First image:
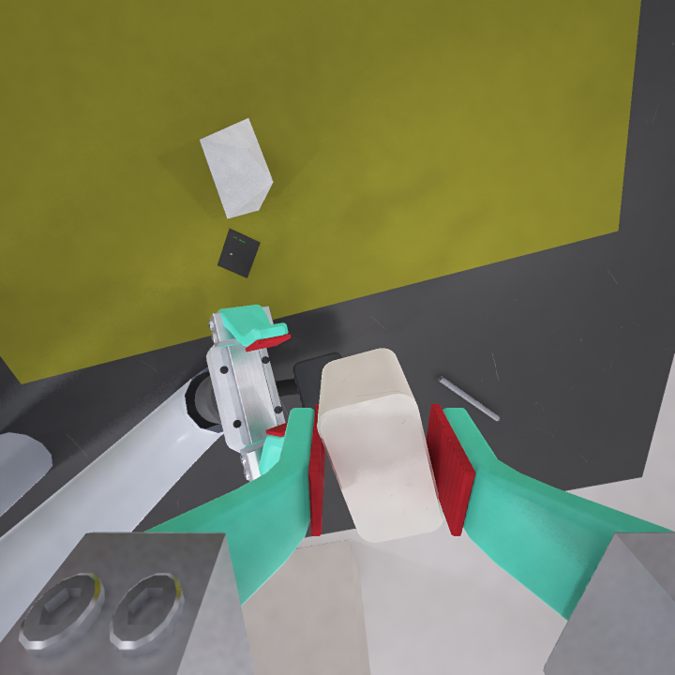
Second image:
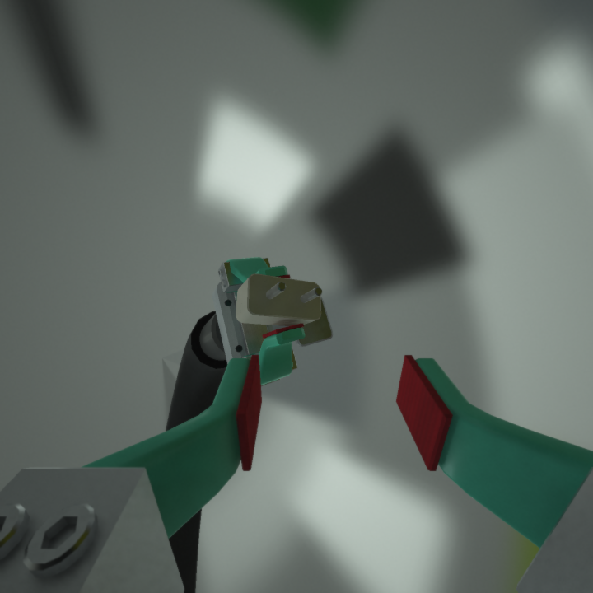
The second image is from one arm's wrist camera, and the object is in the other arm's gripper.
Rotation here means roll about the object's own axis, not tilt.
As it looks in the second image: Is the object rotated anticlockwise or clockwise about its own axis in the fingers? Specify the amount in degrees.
clockwise, 17°
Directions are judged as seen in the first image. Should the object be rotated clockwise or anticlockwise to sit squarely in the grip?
clockwise
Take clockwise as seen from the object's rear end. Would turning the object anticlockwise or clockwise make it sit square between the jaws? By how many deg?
clockwise, 17°
